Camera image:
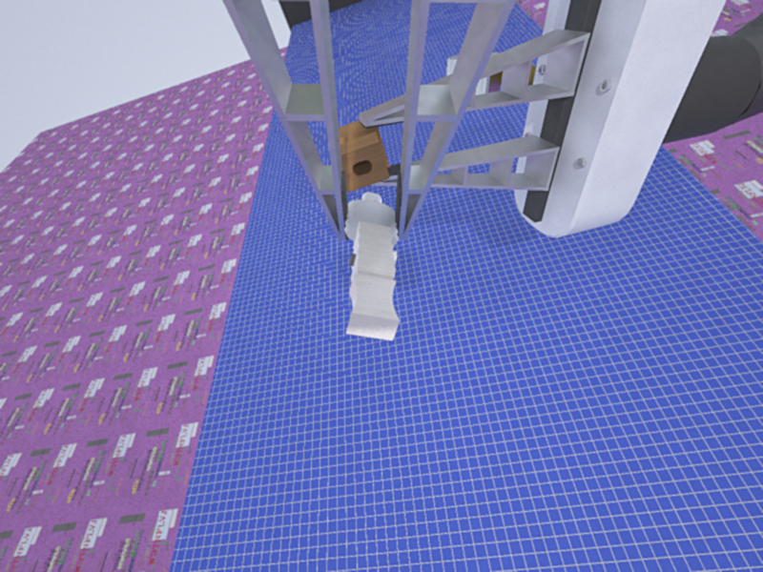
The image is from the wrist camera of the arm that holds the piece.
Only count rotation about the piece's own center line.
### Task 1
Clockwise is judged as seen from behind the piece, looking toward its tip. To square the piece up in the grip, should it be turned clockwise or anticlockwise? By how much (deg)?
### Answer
Anticlockwise, 13°
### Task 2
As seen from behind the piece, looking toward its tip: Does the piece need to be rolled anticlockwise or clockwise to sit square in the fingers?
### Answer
Anticlockwise
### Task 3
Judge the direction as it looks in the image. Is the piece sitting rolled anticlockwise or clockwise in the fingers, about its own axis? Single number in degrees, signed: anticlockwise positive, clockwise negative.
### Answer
-13
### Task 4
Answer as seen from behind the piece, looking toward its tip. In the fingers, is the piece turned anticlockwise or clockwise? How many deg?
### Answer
Clockwise, 13°
